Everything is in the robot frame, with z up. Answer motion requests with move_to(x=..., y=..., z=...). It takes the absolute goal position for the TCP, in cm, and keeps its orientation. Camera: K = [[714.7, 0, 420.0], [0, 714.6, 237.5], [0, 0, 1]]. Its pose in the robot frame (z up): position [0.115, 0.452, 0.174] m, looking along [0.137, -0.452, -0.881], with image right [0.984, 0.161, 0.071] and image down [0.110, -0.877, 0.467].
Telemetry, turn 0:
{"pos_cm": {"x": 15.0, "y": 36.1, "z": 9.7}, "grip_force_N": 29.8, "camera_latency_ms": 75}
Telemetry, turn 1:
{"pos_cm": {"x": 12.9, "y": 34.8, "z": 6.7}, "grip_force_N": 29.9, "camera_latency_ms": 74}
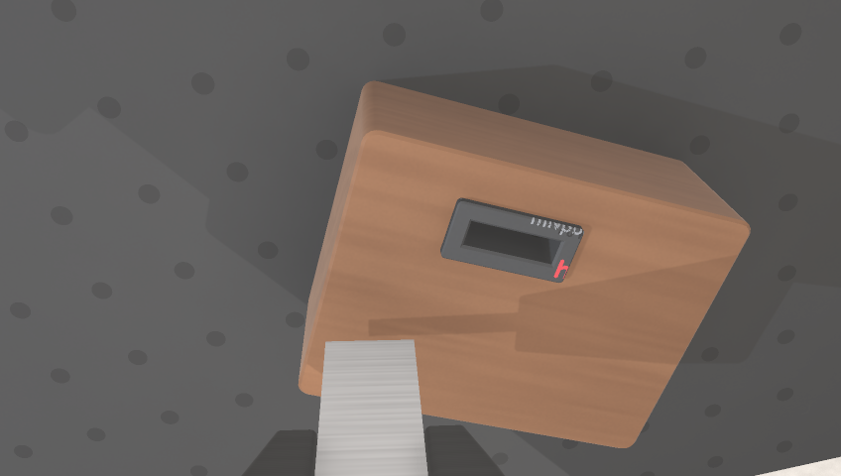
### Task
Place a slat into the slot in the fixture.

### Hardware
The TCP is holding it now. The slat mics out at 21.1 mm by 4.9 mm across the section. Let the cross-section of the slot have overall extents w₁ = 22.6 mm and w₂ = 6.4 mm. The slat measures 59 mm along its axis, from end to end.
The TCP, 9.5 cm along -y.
move_to(x=12.9, y=25.3, z=6.7)

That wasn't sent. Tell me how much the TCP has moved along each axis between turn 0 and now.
{"x": -2.1, "y": -1.3, "z": -3.0}

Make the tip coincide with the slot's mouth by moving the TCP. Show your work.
Now at {"x": 12.9, "y": 34.8, "z": 6.7}
Move by {"x": 3.0, "y": 2.9, "z": -0.6}
x: 12.9 + 3.0 = 15.9
y: 34.8 + 2.9 = 37.7
z: 6.7 - 0.6 = 6.1
=> move_to(x=15.9, y=37.7, z=6.1)
